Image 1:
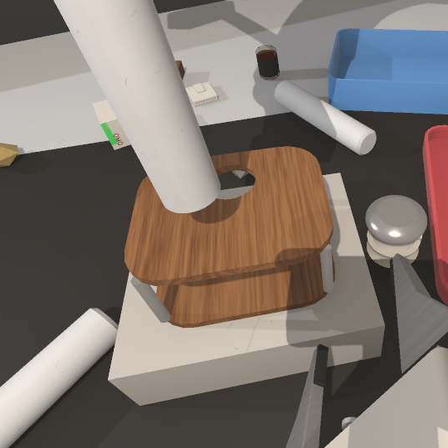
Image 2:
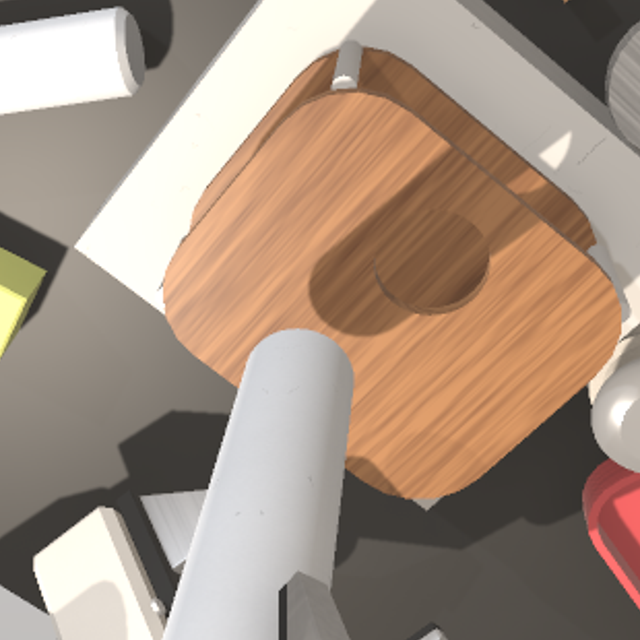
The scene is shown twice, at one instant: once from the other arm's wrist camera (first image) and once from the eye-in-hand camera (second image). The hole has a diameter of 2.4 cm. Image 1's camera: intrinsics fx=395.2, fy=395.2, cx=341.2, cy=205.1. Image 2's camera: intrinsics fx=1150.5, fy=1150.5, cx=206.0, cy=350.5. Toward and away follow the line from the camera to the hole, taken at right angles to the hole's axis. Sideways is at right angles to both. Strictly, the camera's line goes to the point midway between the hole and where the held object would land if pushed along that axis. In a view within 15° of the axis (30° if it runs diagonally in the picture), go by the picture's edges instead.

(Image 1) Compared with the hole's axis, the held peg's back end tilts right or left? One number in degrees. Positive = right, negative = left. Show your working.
Tip at (193, 195)
50 mm back along its center line: (139, 76)
If it were straight, that would be at (144, 77)
The difference has a component of 4.4 px left
At about 3.63 px/mm, that's 4.4 / 3.63 = 1.2 mm
Its back end leans asin(1.2 / 50) = 1° that way, so its tip points right
=> -1
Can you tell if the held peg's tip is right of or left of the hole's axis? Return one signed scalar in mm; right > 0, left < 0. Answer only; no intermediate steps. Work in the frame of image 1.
-16.3
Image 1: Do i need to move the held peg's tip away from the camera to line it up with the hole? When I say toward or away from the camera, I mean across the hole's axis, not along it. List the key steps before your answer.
Image 1: tip at (193, 195), hole at (230, 181)
Image 2: tip at (300, 374), hole at (431, 263)
Let g be the gap along the axis, d the offset away from image 1's camera, and s the offset to the right in image 1
s ≈ -16.3 mm
In image 1 it looks -1.8 mm out along the axis: 0.75 g + 0.66 d + 0.04 s = -1.8
In image 2 it looks 20.8 mm out along the axis: 0.39 g - 0.79 d + 0.47 s = 20.8
Solving: g = 21.0 mm, d = -25.6 mm
=> yes
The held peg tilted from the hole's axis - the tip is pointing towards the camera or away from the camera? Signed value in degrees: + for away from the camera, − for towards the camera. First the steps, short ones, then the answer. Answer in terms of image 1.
If it were straight, the held peg would be seen about 48° from end-on
It's seen about 50° from end-on
Its back end leans 50 - 48 = 2° away from the camera, so its tip points towards the camera
=> -2
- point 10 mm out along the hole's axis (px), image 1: (225, 165)
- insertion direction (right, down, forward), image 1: [0.01, 0.68, 0.73]
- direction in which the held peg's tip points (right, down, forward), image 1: [0.05, 0.69, 0.72]
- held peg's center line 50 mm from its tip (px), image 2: (271, 510)
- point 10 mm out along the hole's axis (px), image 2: (432, 283)
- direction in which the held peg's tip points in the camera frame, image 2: [0.17, -0.43, 0.89]
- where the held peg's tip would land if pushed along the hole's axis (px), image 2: (307, 328)
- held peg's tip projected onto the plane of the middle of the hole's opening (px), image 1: (207, 230)
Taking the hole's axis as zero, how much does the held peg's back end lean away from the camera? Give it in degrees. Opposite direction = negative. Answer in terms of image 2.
-2
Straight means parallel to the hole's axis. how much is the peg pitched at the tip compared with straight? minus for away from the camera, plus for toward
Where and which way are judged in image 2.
-2°
